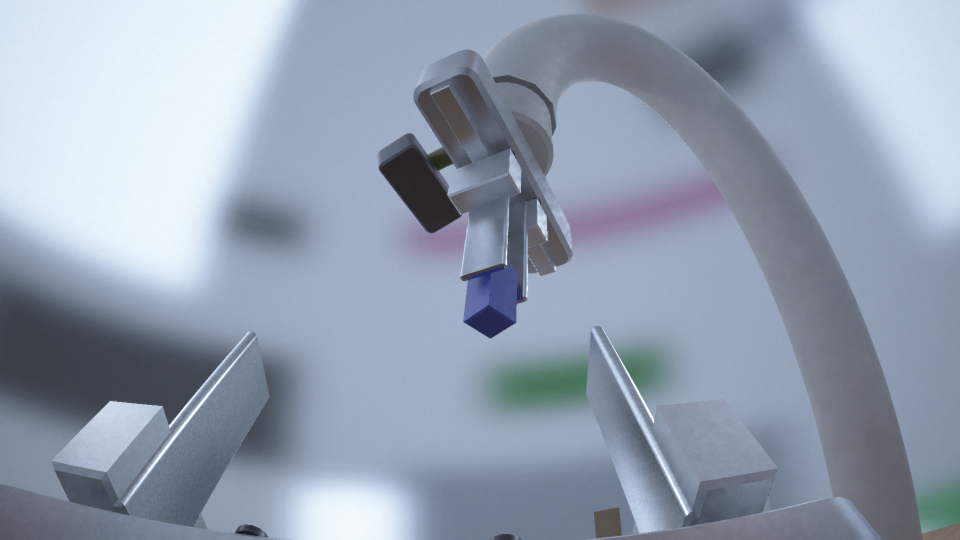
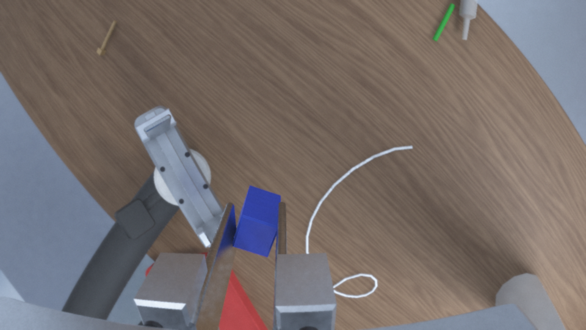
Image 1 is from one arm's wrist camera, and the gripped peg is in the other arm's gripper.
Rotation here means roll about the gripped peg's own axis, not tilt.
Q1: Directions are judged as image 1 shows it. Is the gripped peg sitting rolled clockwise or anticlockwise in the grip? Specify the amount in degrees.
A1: Anticlockwise, 21°
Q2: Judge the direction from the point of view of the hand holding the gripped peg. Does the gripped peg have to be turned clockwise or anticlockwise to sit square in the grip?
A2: Anticlockwise
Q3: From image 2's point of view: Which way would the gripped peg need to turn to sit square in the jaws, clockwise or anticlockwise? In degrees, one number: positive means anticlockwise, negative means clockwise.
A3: +21
